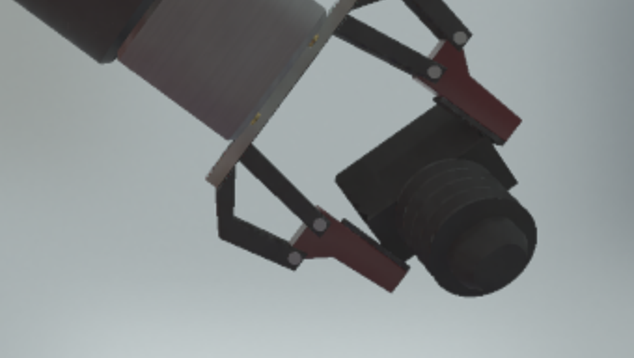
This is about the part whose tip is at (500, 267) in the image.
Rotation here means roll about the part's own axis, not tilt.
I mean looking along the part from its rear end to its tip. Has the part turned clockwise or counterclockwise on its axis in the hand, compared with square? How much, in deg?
15.5° counterclockwise
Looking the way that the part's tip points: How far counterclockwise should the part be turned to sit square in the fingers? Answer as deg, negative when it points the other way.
-15.5
